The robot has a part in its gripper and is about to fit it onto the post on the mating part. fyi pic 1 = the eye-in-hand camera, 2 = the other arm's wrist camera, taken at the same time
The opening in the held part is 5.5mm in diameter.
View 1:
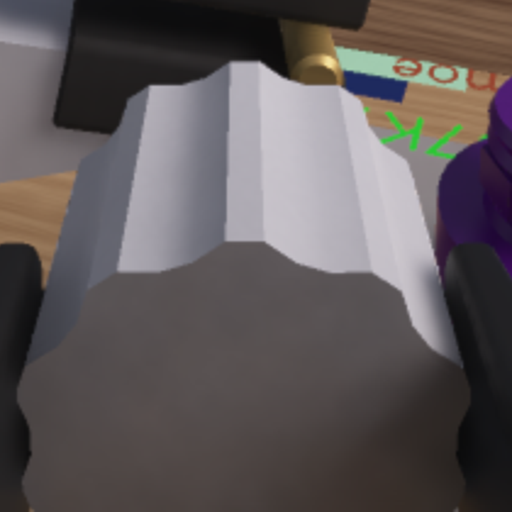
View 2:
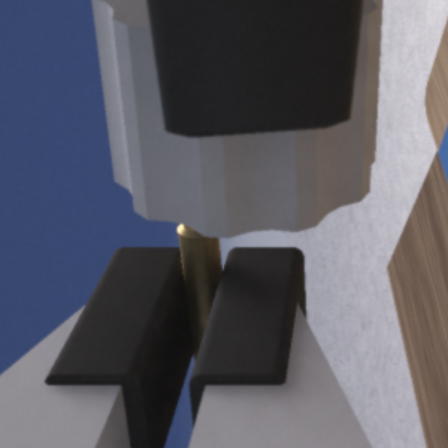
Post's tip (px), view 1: (317, 82)
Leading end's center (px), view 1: (243, 218)
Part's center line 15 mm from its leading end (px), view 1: (243, 360)
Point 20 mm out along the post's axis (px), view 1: (350, 213)
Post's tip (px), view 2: (197, 223)
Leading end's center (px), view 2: (247, 166)
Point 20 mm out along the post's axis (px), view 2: (180, 77)
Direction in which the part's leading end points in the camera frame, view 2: [-0.02, 0.86, 0.51]
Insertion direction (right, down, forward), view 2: [0.02, 0.88, 0.47]
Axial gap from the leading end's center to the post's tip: 11.3 mm
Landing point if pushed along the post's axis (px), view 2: (254, 248)
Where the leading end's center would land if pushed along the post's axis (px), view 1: (238, 144)
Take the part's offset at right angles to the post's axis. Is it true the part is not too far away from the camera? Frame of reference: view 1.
No
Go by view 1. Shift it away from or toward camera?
Toward
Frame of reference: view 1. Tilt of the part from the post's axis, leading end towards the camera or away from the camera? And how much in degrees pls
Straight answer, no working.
1.5° towards
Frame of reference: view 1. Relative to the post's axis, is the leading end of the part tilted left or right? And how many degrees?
3.0° right
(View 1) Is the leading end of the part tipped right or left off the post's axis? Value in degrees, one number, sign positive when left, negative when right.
-3.0
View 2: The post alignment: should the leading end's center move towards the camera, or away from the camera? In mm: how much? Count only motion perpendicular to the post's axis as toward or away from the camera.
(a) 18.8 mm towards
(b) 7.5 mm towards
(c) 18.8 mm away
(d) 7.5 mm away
d
